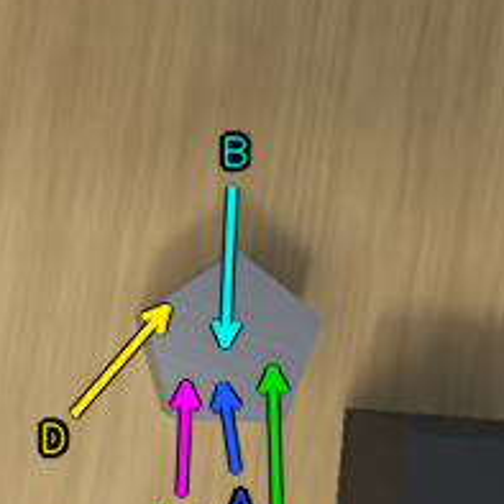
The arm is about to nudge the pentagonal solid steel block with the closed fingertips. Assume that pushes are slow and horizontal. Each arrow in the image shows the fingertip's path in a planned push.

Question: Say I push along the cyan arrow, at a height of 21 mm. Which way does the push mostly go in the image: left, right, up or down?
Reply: down

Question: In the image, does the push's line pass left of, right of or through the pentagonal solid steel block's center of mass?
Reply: Through it

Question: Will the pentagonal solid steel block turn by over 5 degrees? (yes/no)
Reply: no
